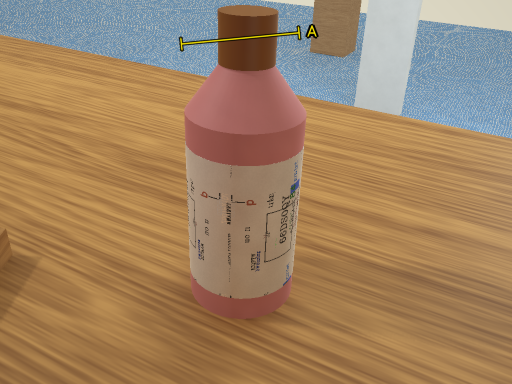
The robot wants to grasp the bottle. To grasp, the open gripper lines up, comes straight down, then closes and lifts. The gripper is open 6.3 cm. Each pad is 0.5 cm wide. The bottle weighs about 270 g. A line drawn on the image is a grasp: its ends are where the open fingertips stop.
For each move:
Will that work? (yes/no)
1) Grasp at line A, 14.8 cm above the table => yes
